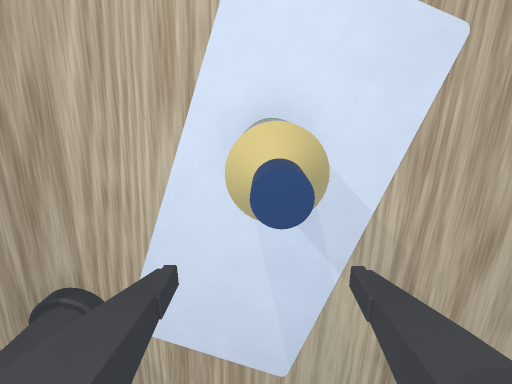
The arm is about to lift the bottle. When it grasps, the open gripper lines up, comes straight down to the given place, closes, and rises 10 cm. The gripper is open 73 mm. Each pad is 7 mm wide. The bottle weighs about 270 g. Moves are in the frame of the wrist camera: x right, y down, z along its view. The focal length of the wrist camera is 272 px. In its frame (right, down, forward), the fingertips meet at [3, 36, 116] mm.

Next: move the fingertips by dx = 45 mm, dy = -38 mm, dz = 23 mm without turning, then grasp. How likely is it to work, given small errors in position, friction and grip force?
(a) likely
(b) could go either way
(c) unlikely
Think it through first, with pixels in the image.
Open fingertips: [277, 186] and [421, 186]
Their height above the table: 132 mm
Way in: a finger hits the bottle at [268, 210].
Answer: c
